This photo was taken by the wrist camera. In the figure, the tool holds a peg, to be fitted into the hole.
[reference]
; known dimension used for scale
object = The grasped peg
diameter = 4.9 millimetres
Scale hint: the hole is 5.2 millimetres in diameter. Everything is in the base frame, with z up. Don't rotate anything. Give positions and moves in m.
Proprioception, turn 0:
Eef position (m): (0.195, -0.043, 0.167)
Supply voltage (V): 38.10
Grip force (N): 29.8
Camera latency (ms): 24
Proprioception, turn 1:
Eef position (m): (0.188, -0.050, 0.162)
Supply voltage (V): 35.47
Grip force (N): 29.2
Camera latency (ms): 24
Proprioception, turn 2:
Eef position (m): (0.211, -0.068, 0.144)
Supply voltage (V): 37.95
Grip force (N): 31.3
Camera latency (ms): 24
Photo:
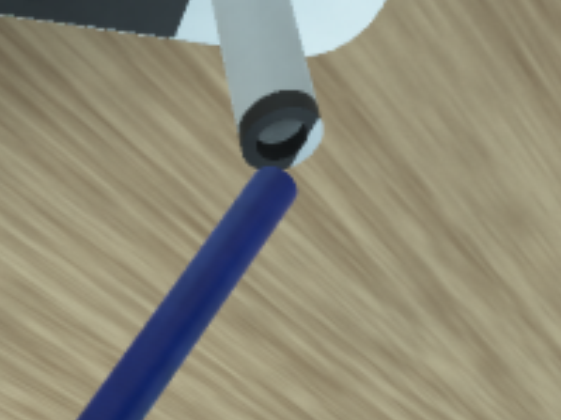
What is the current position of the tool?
(0.211, -0.068, 0.144)

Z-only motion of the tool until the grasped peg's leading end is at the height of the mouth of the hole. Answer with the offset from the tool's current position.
(0.000, 0.000, -0.006)

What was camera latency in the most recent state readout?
24 ms
